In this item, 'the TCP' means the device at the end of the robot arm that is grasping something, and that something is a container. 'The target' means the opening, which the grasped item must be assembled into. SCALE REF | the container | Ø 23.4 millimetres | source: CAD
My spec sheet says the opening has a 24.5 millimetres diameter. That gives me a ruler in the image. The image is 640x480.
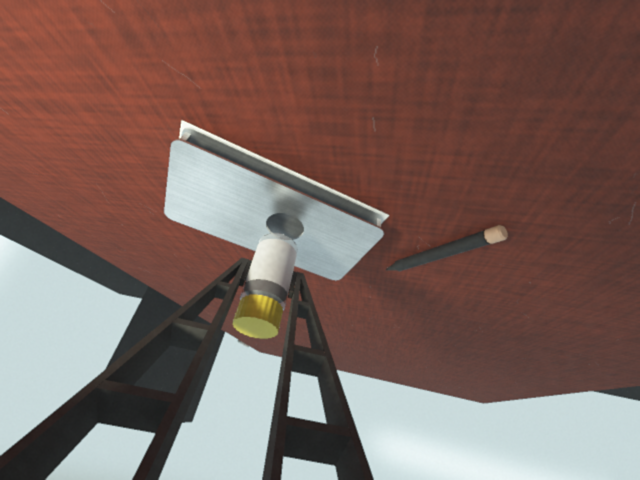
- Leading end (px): x=279, y=244
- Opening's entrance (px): x=284, y=227
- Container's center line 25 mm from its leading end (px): x=269, y=278
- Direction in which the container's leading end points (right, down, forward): [0.12, -0.73, 0.67]
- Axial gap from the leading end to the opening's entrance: 15 mm
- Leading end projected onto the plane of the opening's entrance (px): x=283, y=226
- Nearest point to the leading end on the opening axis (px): x=280, y=244
